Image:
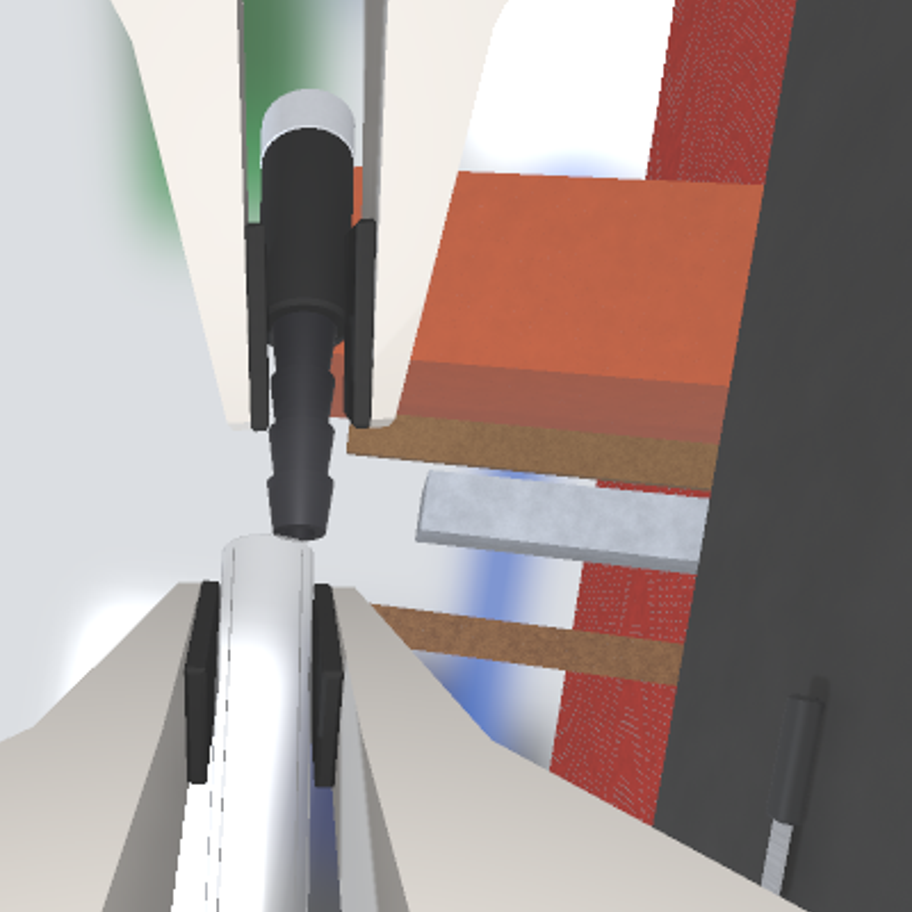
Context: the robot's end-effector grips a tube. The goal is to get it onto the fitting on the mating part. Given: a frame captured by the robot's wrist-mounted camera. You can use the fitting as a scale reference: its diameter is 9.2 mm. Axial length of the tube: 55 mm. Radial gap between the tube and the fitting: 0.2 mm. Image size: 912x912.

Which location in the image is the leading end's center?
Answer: (267, 552)

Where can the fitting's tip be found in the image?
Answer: (299, 533)

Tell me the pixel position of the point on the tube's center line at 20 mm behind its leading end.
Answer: (263, 694)

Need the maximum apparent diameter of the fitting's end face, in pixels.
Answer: 53

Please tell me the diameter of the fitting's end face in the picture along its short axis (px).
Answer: 17

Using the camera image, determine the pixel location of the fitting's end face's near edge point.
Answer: (300, 524)

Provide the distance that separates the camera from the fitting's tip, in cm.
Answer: 10.7 cm

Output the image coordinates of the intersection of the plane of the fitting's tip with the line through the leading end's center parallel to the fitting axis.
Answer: (268, 539)

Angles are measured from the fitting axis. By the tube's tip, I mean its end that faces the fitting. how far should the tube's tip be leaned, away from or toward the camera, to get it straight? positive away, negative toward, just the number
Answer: -6°

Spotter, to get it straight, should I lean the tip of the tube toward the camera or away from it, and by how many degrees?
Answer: Toward the camera, 6°

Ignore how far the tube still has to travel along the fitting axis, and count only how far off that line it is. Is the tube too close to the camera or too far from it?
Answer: Too far

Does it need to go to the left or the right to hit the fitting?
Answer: right
